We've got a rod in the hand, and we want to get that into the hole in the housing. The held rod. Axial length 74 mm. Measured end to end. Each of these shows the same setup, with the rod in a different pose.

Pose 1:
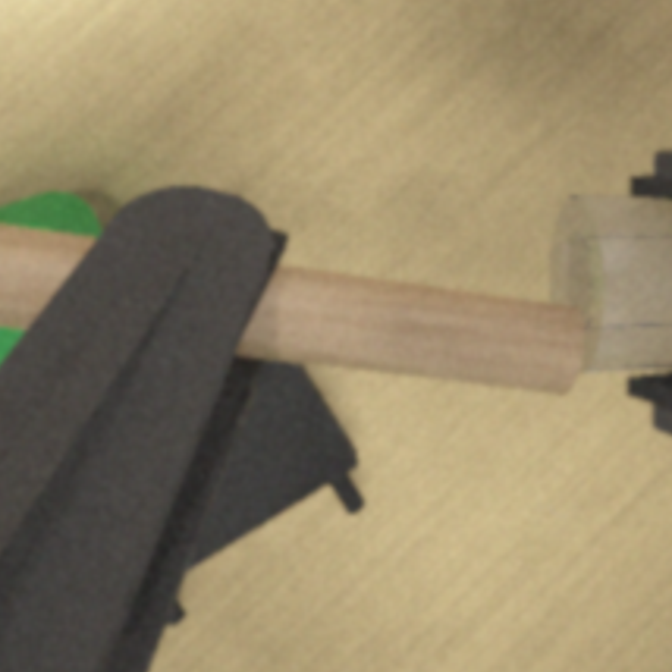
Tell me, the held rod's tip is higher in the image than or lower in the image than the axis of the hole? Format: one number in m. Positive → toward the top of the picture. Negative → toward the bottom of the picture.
-0.007
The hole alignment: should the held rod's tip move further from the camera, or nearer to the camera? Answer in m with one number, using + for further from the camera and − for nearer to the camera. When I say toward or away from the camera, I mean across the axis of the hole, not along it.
0.000
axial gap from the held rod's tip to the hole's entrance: 0.001 m

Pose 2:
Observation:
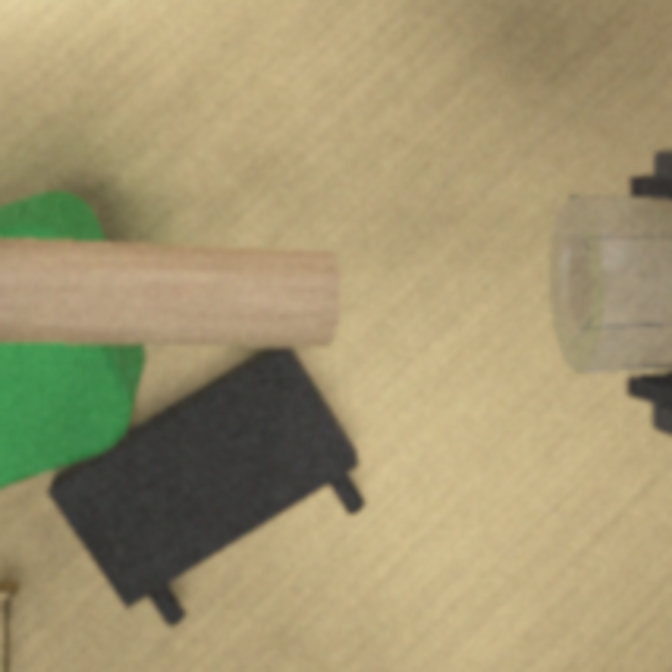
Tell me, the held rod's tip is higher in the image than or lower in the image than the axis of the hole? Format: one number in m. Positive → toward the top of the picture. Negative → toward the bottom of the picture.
-0.001
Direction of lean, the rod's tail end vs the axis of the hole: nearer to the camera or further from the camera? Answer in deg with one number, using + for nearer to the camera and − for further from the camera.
+3.8
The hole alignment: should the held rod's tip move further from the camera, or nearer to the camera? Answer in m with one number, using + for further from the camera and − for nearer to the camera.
+0.003
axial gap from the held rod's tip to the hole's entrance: 0.028 m

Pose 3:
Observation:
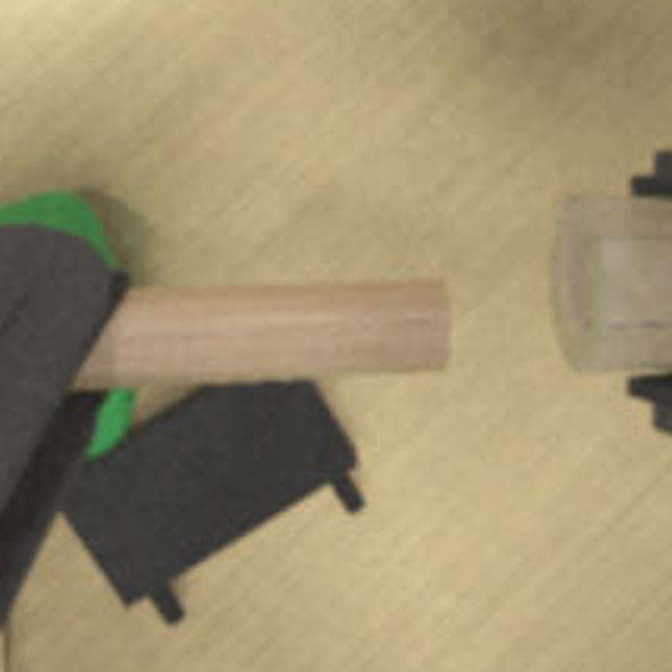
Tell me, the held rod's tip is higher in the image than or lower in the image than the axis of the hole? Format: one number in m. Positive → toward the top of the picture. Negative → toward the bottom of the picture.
-0.004
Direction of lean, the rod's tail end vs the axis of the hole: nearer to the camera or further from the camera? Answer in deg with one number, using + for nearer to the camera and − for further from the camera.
0.0
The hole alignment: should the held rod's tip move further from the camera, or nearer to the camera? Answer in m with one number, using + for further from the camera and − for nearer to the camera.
0.000
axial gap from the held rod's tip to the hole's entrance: 0.015 m

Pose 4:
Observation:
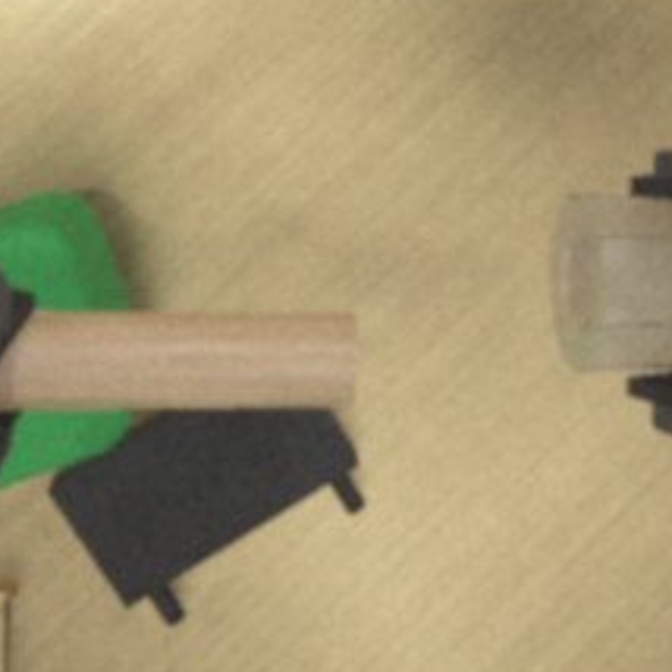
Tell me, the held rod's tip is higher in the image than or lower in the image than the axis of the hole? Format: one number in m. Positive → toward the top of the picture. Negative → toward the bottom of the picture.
-0.007
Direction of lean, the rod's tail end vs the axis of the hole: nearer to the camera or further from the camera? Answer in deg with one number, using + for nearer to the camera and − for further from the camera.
-2.8
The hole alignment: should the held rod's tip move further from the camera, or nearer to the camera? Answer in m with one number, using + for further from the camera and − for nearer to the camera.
-0.003
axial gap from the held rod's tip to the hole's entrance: 0.024 m

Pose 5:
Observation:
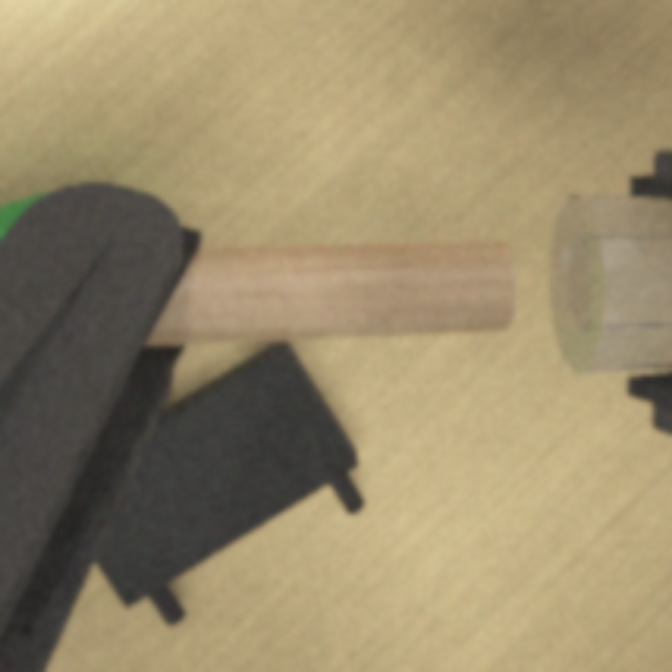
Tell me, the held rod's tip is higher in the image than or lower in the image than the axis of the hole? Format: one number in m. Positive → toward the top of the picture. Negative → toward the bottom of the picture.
0.000
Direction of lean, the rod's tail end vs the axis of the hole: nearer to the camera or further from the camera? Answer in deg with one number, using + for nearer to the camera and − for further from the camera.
0.0
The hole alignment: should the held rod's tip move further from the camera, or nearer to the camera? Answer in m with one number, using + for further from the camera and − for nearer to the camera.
0.000
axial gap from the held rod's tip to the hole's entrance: 0.008 m

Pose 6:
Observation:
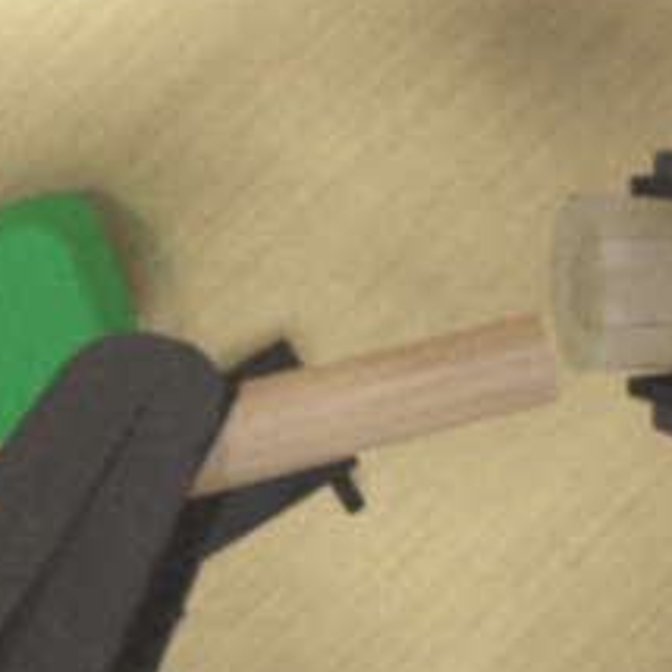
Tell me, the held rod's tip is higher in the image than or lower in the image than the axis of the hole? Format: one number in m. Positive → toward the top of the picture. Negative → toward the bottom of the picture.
-0.008
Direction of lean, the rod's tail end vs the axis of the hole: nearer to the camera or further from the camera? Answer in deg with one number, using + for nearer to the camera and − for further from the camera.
-7.8
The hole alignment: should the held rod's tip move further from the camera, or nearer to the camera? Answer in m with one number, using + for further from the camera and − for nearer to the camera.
+0.006
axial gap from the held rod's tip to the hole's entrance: 0.005 m

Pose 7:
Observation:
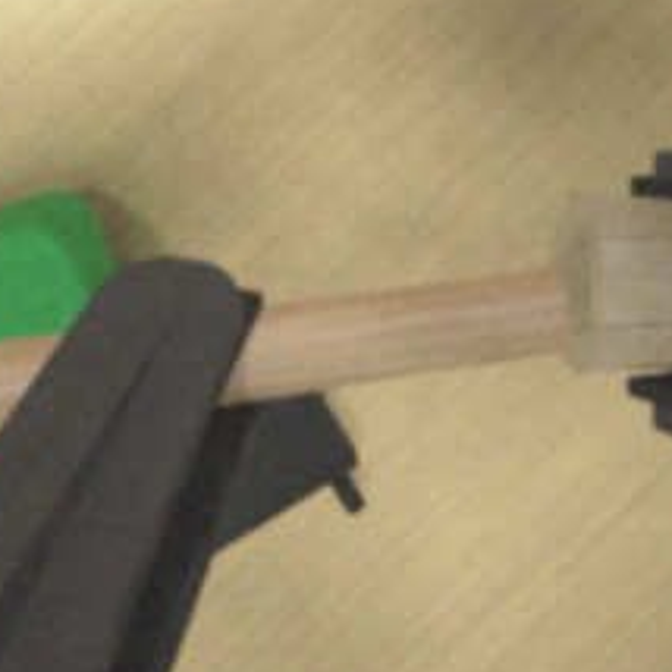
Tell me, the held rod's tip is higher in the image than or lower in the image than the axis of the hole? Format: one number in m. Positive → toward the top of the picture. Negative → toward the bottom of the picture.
-0.003
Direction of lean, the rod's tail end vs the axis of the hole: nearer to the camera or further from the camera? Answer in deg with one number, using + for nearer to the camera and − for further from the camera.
-6.1
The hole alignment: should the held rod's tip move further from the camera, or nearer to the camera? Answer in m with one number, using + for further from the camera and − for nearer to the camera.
-0.004
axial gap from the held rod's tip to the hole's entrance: 0.001 m

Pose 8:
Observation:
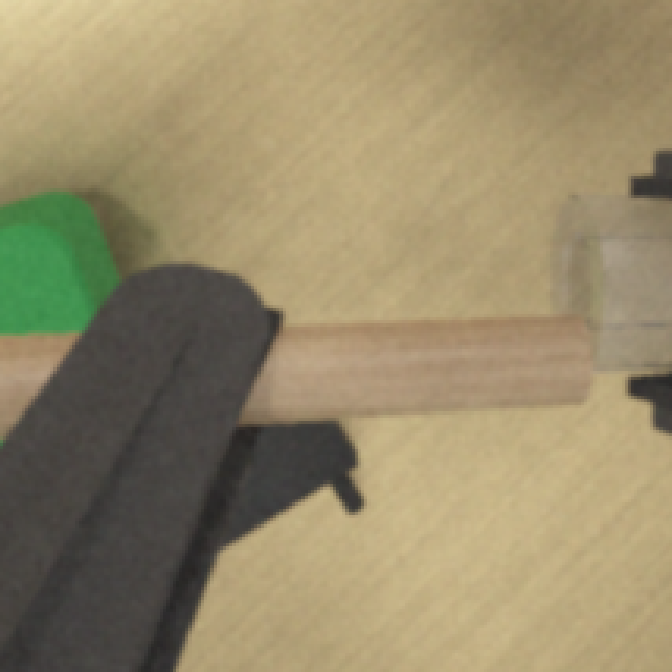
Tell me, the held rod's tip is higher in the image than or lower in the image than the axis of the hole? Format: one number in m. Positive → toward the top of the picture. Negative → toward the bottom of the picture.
-0.008
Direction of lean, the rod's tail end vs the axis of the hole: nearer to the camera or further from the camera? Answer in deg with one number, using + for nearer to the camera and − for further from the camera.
0.0
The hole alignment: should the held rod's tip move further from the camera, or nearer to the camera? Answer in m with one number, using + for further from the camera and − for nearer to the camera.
+0.001
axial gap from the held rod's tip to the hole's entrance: 0.000 m
